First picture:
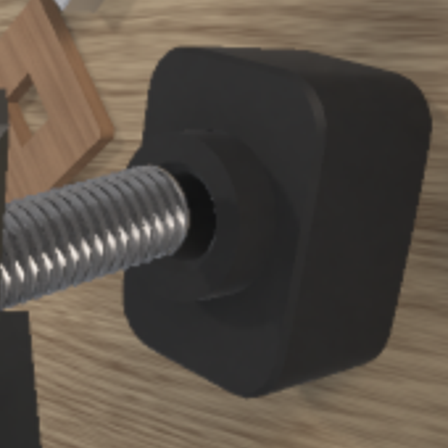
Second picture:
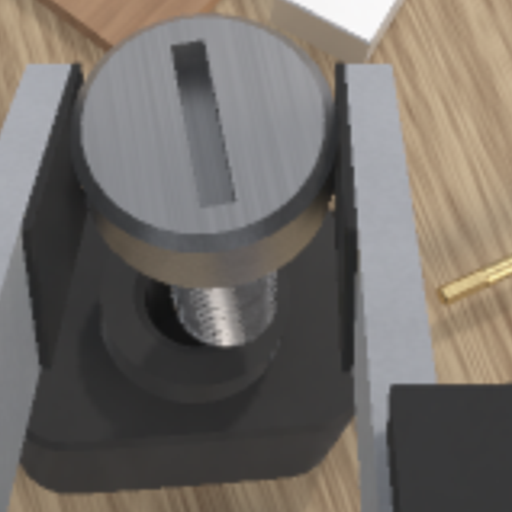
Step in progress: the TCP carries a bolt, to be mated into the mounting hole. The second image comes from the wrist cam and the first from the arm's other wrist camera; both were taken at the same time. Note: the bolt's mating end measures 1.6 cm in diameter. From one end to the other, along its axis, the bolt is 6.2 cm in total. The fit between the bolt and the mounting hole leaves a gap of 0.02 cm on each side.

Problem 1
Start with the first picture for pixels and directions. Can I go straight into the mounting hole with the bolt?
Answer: No. Swing the bolt's back end 8° toward the top of the picture and 2° nearer to the camera, pivoting on its leading end. Move the bolt 1.8 mm toward the bottom of the picture and 5.6 mm further from the camera. Then push it straight in.

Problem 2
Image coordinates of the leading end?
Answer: x=158, y=209

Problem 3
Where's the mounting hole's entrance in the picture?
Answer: x=175, y=217

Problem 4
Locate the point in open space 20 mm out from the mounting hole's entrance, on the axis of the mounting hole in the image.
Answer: x=91, y=227

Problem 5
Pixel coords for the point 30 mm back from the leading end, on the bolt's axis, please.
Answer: x=17, y=251

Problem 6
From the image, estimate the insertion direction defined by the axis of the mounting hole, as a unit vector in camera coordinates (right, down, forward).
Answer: [0.83, -0.13, 0.55]

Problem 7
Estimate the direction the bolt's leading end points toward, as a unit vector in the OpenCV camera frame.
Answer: [0.83, -0.26, 0.50]

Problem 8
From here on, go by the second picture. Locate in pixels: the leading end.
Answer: x=227, y=300

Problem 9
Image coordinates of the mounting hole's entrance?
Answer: x=195, y=295

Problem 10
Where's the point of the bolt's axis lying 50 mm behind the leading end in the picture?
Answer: x=208, y=164

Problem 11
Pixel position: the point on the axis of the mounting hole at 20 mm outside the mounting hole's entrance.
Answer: x=205, y=248

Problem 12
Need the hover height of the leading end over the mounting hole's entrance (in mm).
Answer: 9.5 mm

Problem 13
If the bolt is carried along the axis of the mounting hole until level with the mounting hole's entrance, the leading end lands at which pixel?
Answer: x=221, y=320

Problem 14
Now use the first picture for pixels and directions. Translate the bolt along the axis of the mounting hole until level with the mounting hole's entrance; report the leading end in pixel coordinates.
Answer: x=196, y=204

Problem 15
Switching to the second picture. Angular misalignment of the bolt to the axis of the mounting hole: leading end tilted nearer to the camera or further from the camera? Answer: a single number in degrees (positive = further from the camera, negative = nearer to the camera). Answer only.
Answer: +3

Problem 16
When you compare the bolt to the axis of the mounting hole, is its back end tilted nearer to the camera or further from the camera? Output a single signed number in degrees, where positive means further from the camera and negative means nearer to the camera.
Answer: -3

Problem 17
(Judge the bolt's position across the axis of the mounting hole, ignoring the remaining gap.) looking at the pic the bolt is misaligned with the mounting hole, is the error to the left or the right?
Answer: to the right

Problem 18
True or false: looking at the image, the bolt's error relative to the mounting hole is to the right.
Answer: True
